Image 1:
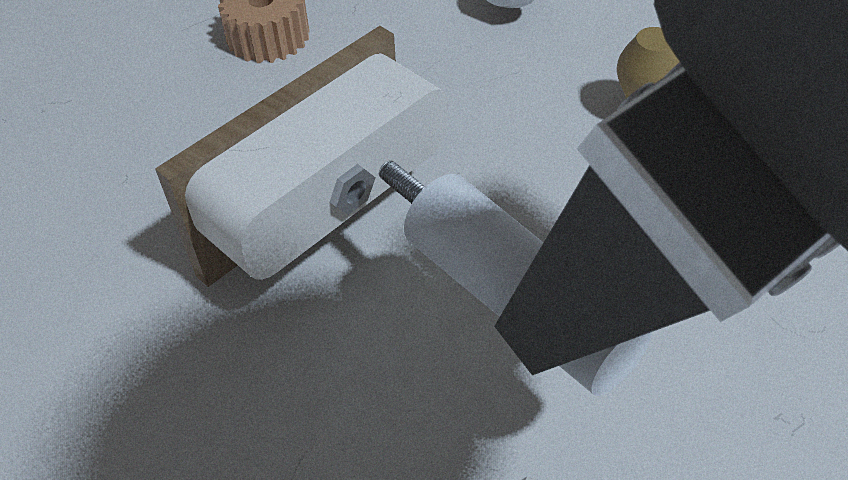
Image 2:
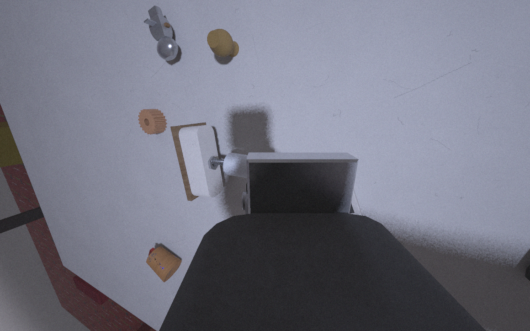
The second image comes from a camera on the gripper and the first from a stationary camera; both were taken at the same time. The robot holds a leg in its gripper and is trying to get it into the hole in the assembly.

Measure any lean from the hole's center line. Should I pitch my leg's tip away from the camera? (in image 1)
No.
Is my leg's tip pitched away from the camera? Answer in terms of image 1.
Yes.
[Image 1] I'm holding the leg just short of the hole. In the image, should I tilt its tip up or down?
Down
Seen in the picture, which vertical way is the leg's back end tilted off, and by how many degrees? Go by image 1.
Down, 4°
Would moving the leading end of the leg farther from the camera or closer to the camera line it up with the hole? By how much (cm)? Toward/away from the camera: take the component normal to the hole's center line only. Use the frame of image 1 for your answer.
farther, 0.62 cm
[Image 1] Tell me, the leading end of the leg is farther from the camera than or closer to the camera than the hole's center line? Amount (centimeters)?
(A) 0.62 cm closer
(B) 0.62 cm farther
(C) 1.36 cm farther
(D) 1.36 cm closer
A
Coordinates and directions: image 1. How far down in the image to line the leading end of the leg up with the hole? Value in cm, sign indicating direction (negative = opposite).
1.01
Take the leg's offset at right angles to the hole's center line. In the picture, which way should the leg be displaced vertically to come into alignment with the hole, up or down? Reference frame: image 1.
Down
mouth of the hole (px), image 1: [356, 192]
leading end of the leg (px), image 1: [386, 169]
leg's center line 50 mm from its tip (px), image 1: [513, 273]
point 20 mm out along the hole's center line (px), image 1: [406, 228]
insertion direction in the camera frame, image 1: [-0.72, -0.53, 0.45]
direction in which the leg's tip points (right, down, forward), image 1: [-0.64, -0.55, 0.54]
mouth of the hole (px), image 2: [214, 163]
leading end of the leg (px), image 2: [213, 161]
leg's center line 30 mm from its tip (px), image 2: [238, 165]
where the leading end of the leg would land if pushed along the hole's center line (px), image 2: [207, 160]
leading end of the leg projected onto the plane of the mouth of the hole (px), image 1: [367, 155]
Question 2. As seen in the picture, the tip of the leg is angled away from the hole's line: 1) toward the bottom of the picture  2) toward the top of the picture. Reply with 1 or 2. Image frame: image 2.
2
